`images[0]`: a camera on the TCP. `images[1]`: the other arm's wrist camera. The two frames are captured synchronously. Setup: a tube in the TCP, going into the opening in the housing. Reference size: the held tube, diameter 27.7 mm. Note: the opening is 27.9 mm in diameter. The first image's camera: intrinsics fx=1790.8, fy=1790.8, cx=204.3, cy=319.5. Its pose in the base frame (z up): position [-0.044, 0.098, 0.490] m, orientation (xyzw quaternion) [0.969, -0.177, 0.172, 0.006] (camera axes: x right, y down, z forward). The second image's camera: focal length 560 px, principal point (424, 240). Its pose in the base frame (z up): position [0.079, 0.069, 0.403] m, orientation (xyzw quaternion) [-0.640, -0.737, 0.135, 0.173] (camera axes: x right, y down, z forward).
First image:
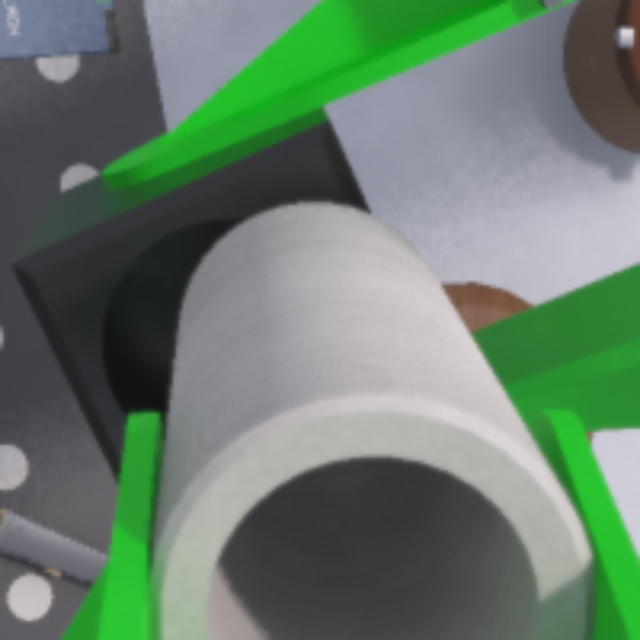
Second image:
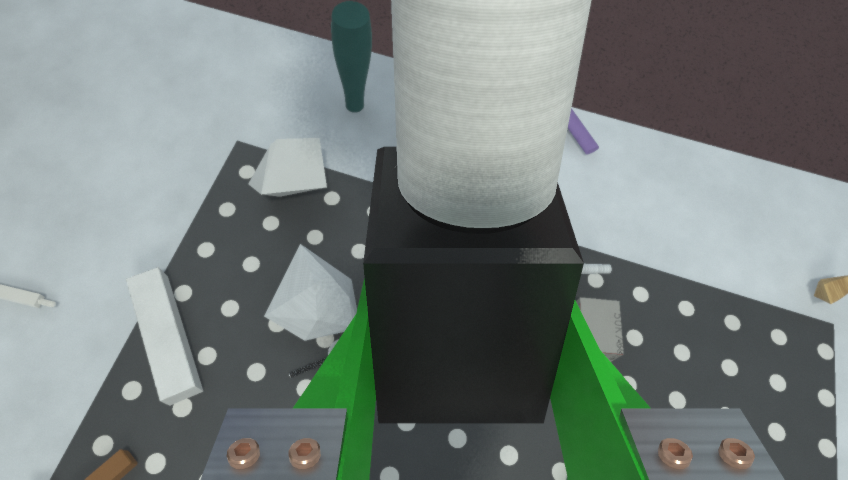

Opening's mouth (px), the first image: (230, 345)
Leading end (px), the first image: (313, 335)
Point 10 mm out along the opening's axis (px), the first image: (230, 368)
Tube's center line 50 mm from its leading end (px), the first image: (344, 482)
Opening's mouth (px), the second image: (474, 188)
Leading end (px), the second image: (476, 178)
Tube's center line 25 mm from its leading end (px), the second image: (486, 36)
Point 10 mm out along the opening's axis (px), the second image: (477, 144)
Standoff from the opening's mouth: 8.6 mm
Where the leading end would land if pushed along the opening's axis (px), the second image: (473, 216)
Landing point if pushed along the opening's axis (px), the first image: (309, 317)
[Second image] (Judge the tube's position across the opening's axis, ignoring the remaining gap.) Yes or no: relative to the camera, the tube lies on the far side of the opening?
No
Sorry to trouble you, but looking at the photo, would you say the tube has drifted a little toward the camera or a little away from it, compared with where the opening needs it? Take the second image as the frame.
toward
